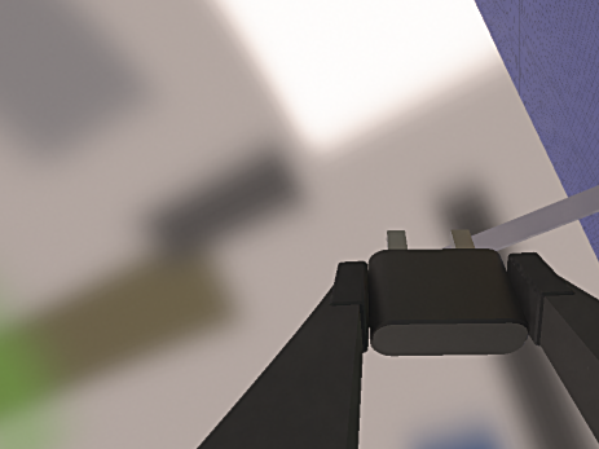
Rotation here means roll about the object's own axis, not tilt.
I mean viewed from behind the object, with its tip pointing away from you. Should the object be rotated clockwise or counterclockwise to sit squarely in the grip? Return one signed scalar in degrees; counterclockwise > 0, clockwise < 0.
+4.1
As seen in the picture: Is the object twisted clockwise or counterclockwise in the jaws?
Clockwise
